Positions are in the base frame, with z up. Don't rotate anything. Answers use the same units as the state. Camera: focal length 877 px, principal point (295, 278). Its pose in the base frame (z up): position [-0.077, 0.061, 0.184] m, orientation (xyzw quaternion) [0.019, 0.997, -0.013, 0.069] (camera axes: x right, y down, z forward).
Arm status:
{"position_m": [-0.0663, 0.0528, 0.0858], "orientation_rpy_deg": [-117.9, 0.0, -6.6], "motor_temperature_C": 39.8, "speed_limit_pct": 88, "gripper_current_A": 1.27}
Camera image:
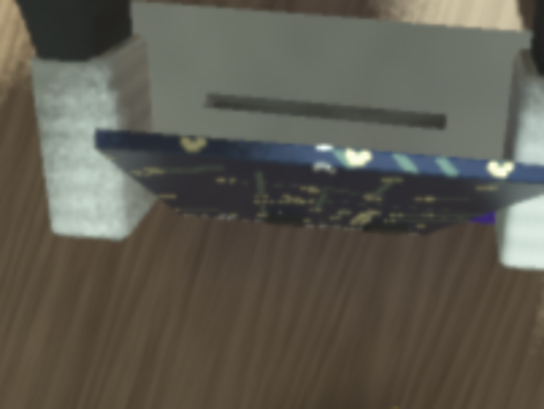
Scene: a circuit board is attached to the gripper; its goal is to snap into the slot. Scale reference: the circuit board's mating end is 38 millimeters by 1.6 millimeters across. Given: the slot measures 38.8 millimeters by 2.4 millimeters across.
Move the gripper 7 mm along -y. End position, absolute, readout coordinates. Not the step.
[-0.0663, 0.0458, 0.0858]
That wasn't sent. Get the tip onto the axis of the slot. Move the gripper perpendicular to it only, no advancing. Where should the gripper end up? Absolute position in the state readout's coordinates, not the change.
[-0.0697, 0.0352, 0.0858]
